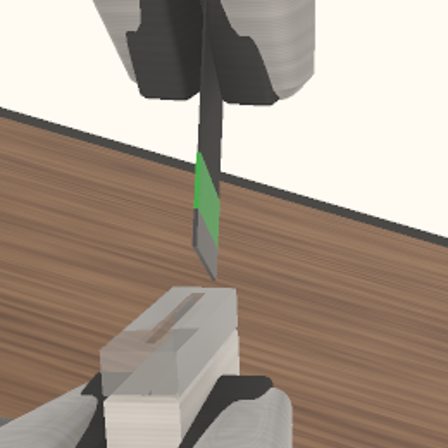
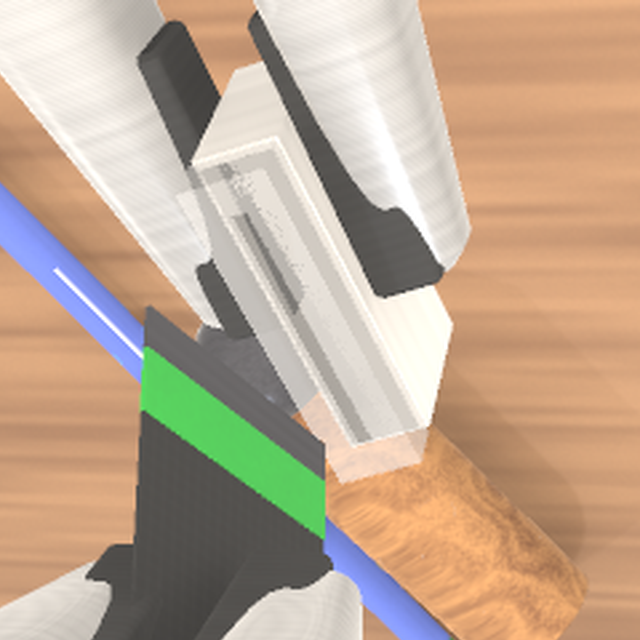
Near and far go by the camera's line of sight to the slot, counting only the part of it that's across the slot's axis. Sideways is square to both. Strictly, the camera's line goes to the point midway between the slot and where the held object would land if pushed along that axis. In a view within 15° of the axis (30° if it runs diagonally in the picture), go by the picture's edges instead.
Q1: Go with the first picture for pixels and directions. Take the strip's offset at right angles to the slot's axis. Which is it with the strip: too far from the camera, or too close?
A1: Too close to the camera, 2.1 mm.
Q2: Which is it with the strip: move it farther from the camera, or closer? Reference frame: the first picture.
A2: Move it farther from the camera, 2.1 mm.
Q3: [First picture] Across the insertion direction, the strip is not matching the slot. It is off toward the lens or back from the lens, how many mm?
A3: Toward the lens, 2.1 mm.
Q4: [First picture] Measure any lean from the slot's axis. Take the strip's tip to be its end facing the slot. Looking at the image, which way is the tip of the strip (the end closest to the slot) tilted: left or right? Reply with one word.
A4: left
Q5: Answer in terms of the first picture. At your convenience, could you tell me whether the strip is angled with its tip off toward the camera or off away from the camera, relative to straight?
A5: Toward
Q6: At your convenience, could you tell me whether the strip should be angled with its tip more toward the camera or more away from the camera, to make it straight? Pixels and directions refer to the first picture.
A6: Away
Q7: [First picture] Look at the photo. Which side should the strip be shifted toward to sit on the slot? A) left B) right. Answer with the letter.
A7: A
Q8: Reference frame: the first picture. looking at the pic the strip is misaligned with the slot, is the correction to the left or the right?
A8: to the left
